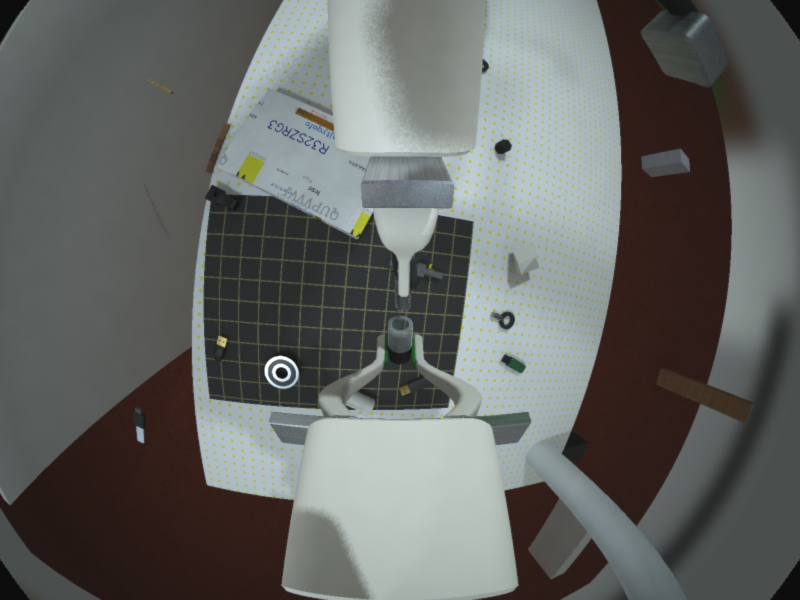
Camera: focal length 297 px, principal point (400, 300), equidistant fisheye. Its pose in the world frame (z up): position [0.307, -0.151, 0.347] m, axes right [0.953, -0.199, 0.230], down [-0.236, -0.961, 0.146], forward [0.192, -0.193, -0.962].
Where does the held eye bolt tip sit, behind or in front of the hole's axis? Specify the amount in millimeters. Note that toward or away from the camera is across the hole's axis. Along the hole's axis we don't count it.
Behind, 12.8 mm
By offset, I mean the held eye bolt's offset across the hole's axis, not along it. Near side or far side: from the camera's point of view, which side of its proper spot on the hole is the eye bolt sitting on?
Far side
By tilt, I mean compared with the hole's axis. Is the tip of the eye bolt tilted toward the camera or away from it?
away
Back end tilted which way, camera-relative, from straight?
Toward the camera.
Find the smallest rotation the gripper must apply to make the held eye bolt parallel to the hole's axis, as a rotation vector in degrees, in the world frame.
[-7, 2, -2]
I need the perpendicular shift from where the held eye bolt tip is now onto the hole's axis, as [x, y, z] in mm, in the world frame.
[-5.0, -5.5, 10.5]
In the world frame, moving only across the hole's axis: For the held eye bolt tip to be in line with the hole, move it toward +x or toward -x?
-x
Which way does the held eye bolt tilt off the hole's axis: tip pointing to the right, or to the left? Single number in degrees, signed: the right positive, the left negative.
1
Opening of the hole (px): (400, 324)
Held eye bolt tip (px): (402, 306)
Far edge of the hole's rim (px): (400, 318)
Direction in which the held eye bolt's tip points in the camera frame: [0.00, 0.70, 0.72]
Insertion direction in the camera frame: [-0.01, 0.78, 0.63]
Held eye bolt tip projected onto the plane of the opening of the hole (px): (402, 306)
